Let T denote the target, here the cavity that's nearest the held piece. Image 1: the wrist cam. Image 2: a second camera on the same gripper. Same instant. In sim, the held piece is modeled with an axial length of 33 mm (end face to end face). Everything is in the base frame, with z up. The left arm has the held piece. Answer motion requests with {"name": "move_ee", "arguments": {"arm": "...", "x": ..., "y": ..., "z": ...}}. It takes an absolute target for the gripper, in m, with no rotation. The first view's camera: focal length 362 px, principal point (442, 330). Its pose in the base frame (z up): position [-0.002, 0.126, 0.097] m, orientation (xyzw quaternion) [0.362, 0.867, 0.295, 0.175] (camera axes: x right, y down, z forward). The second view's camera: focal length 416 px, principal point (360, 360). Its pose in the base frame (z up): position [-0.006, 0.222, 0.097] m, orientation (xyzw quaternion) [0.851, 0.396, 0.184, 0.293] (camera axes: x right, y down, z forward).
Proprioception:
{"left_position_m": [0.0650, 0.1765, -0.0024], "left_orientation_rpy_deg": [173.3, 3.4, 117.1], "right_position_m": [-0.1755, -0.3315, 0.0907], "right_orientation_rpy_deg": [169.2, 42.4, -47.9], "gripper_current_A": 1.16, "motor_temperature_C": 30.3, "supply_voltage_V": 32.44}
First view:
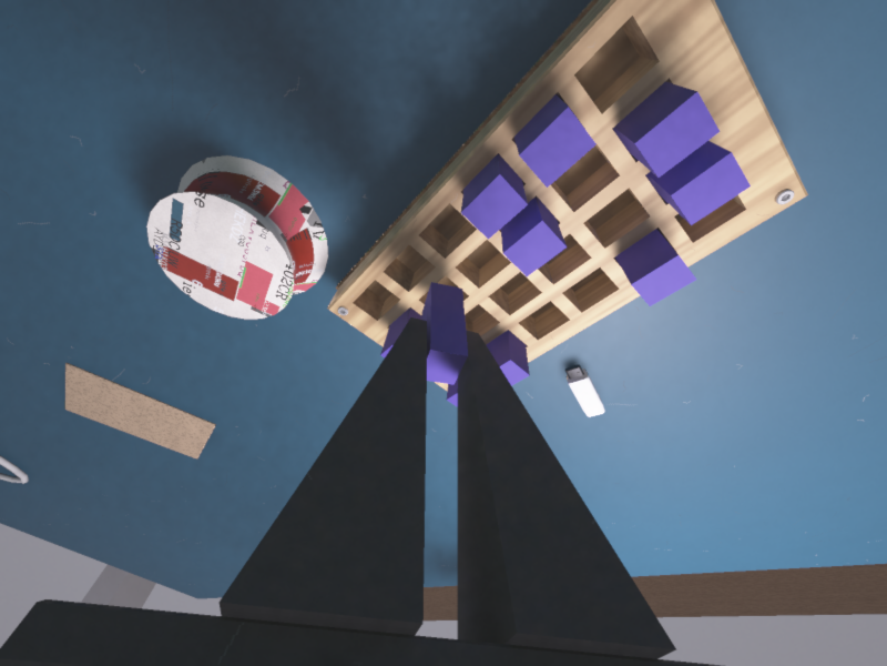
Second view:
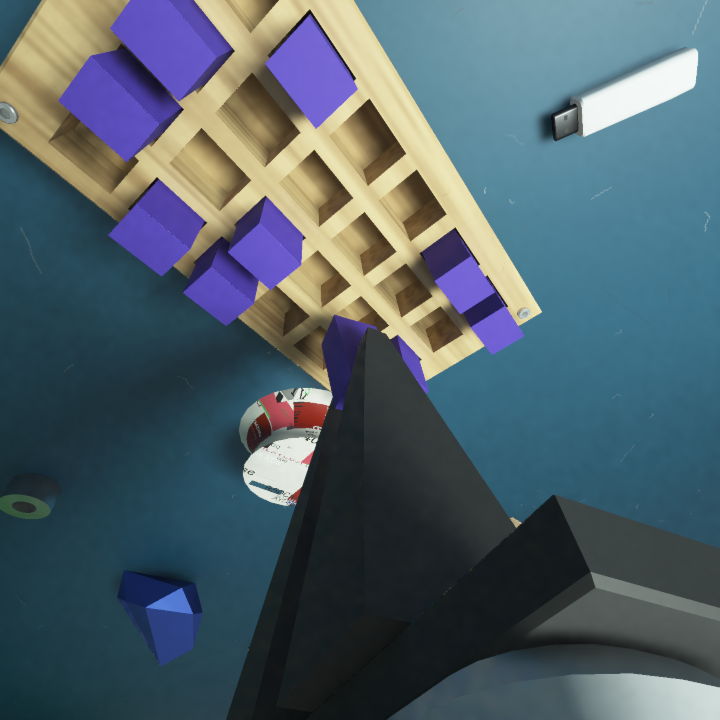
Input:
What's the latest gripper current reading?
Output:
1.16 A
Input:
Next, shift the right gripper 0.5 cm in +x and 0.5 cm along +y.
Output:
{"name": "move_ee", "arguments": {"arm": "right", "x": -0.1705, "y": -0.3265, "z": 0.0907}}
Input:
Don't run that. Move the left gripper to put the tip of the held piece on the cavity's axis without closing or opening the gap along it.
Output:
{"name": "move_ee", "arguments": {"arm": "left", "x": 0.0687, "y": 0.1799, "z": -0.0024}}
